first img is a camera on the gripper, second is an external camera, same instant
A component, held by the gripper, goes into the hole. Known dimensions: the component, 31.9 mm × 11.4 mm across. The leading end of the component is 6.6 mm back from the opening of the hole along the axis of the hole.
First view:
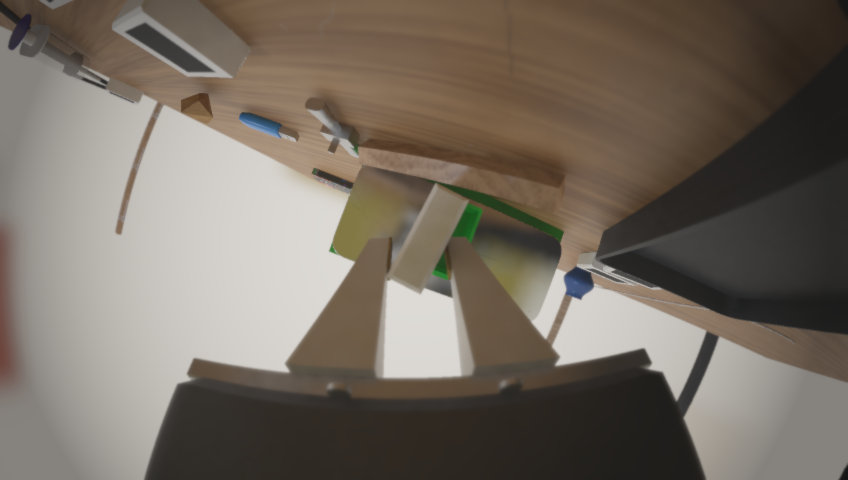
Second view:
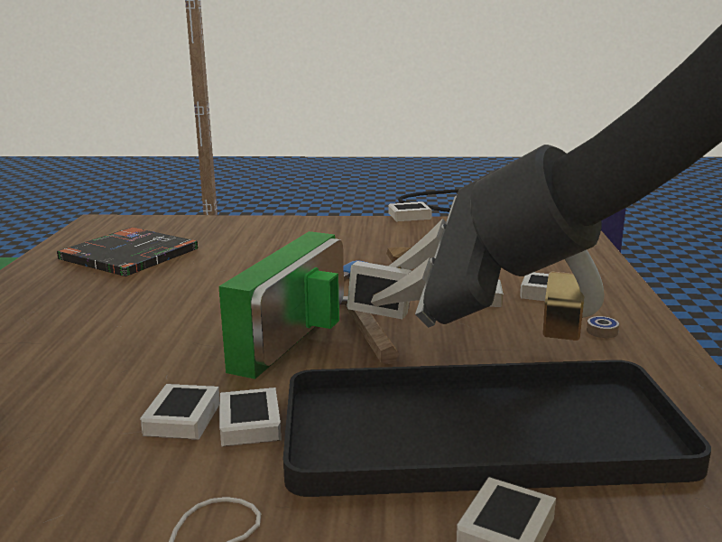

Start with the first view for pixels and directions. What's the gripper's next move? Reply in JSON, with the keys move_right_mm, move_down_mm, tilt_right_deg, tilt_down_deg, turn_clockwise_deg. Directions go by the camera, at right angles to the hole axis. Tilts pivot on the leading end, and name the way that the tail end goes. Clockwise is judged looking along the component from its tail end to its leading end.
{"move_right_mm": 15.3, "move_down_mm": -3.0, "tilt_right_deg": 4, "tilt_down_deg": 7, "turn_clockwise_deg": -6}
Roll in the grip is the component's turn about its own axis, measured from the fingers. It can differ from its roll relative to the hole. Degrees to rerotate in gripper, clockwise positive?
-28°
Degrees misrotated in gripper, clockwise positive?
+28°
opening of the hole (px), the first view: [454, 239]
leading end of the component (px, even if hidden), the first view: [423, 246]
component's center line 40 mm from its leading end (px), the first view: [428, 237]
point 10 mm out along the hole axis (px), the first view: [460, 240]
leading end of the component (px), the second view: [350, 284]
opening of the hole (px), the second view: [334, 301]
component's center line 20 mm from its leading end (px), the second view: [378, 289]
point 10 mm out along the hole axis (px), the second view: [347, 303]
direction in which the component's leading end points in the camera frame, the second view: [-0.96, -0.17, 0.24]
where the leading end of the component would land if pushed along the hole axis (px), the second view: [342, 283]
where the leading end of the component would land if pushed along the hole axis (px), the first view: [421, 246]
